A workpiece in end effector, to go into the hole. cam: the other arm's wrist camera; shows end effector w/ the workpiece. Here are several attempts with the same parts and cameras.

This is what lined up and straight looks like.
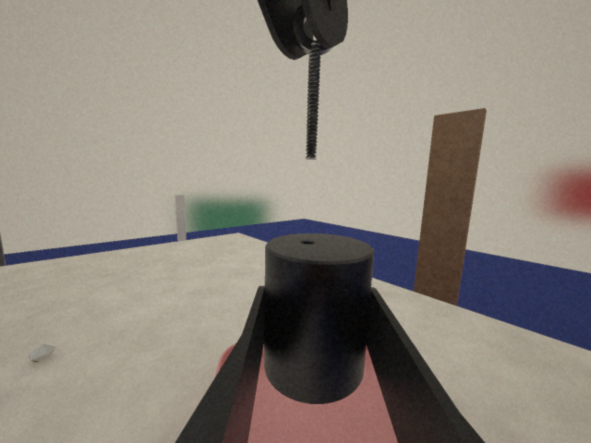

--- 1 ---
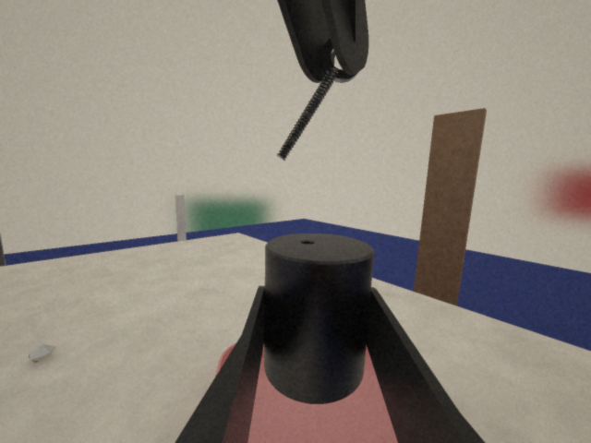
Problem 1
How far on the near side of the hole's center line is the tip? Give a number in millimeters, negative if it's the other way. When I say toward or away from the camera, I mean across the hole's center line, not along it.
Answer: -5.1
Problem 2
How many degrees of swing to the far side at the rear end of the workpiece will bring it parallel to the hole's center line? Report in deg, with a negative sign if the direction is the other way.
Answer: -2
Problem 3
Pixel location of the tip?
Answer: [280, 158]
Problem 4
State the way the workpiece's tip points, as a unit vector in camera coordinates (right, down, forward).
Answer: [-0.54, 0.84, 0.08]

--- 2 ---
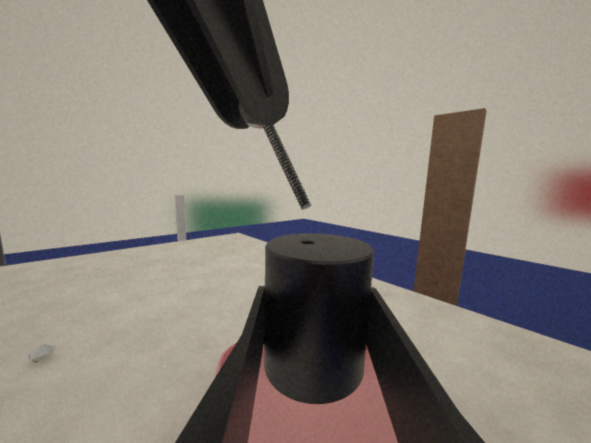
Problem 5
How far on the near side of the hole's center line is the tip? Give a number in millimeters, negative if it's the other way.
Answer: 5.0
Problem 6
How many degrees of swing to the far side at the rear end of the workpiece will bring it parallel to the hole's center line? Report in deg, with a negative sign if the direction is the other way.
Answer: -19
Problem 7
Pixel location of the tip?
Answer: [306, 207]
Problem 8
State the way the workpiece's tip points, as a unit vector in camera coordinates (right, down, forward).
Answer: [0.42, 0.90, -0.15]

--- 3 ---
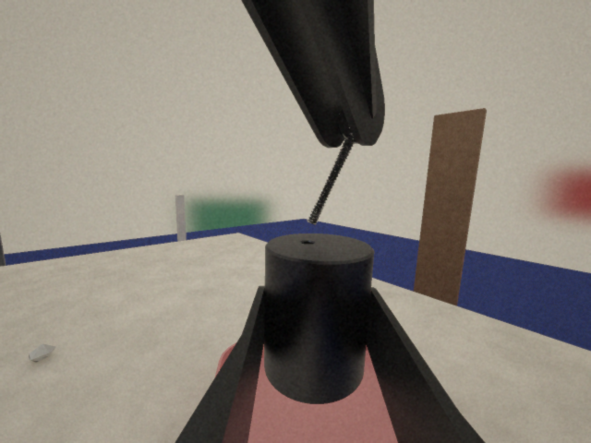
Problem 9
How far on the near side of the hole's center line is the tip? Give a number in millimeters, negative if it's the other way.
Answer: -5.8
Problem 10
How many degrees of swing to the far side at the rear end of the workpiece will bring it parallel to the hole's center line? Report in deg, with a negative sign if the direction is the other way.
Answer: 1
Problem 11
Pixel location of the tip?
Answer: [311, 222]
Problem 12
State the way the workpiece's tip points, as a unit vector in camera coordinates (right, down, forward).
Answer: [-0.42, 0.89, 0.17]
